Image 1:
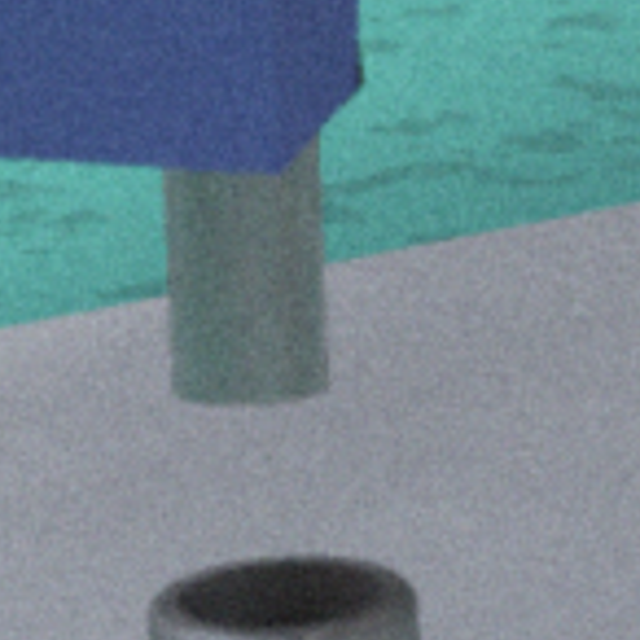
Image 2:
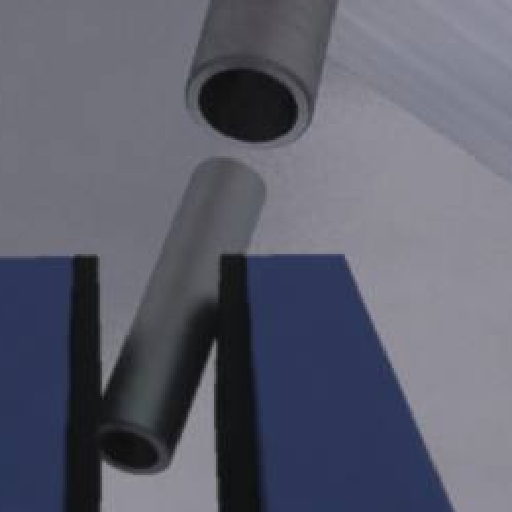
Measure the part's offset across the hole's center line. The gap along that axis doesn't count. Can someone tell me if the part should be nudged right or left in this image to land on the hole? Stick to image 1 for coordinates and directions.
It should be nudged right.
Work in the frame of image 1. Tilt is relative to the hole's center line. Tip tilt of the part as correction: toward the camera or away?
As correction, the tip should be tilted 5° away from the camera.
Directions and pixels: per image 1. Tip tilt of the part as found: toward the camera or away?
As found, the tip is tilted 5° toward the camera.
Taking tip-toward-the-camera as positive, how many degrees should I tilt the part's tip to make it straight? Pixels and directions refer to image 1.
-5 degrees
